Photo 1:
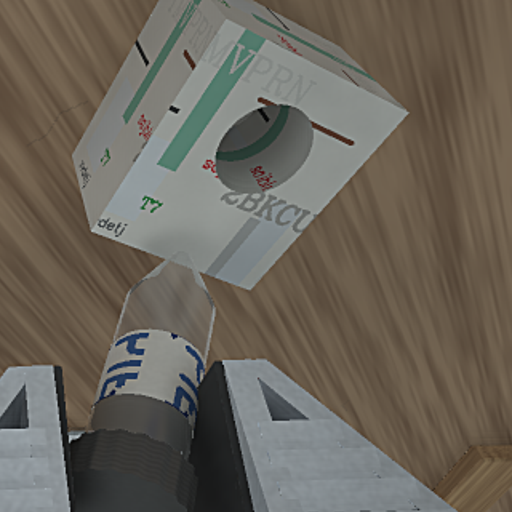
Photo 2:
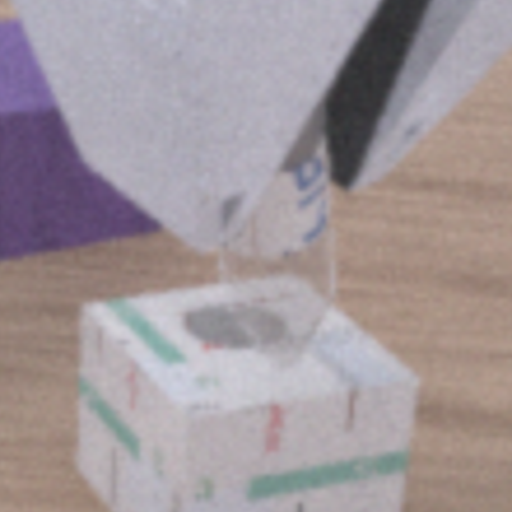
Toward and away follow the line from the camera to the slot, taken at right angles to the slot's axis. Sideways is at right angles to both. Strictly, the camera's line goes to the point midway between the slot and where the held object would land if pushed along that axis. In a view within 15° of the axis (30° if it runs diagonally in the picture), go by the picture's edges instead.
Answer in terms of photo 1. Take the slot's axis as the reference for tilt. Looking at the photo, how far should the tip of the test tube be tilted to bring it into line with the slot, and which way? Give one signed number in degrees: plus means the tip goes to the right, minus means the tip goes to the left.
-20°
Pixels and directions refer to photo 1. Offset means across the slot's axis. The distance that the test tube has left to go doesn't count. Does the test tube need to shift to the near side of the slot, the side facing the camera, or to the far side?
near
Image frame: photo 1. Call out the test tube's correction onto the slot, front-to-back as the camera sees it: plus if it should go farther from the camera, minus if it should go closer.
-7.3 mm
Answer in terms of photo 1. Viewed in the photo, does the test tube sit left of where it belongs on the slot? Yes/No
Yes
